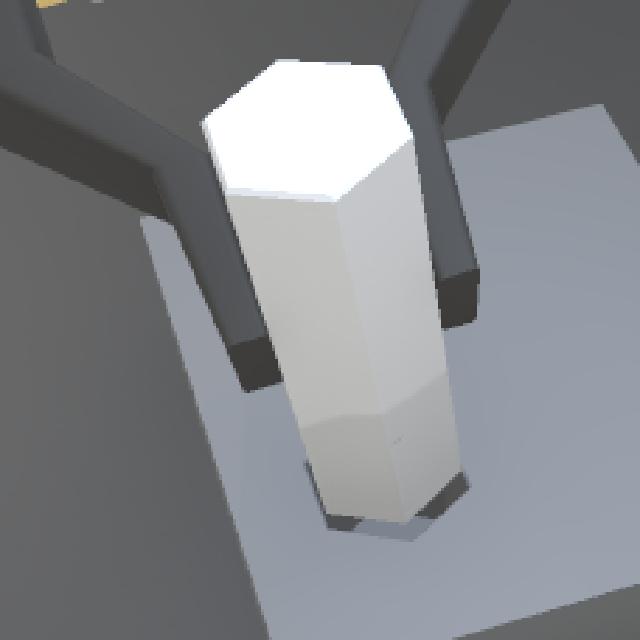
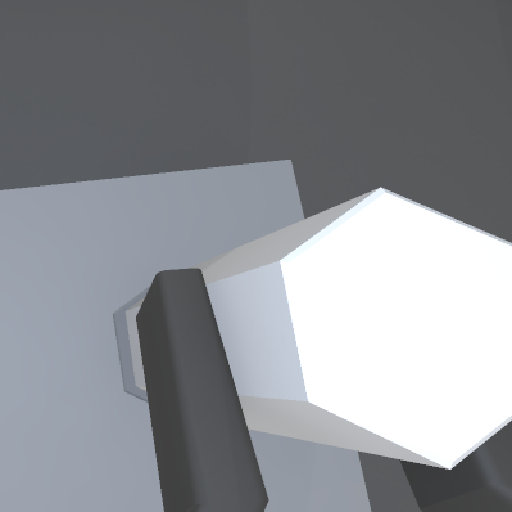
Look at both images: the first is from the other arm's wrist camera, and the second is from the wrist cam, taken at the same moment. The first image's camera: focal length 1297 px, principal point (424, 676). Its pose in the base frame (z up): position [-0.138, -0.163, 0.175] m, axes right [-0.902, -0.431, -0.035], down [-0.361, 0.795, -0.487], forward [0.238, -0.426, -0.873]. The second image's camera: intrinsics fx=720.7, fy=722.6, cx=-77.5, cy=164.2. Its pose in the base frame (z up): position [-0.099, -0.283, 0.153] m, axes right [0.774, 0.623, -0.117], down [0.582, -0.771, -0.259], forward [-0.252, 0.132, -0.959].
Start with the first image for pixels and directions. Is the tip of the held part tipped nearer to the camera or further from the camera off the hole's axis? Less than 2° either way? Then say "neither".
neither
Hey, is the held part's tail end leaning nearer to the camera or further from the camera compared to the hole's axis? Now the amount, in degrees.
nearer, 1°
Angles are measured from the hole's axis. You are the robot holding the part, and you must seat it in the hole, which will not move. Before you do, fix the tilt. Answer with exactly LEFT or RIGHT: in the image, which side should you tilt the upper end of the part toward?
RIGHT
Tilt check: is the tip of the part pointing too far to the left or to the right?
right
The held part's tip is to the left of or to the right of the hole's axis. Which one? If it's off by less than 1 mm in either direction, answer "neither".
neither
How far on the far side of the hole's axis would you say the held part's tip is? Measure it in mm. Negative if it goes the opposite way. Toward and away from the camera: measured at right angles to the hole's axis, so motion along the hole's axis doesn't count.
0
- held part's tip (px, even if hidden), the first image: (383, 462)
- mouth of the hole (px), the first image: (386, 474)
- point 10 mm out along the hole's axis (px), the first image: (382, 429)
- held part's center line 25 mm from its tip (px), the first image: (355, 342)
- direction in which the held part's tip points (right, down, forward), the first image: [0.11, 0.46, 0.88]
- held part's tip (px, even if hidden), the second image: (192, 343)
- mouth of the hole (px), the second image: (185, 346)
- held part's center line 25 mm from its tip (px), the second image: (256, 337)
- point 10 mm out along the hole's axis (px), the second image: (200, 344)
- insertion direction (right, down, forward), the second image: [0.12, 0.26, 0.96]
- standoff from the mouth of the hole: 3 mm
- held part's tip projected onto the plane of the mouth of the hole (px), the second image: (187, 344)
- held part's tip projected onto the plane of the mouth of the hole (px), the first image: (384, 476)
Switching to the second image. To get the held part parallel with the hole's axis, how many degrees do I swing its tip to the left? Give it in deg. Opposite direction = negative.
-5
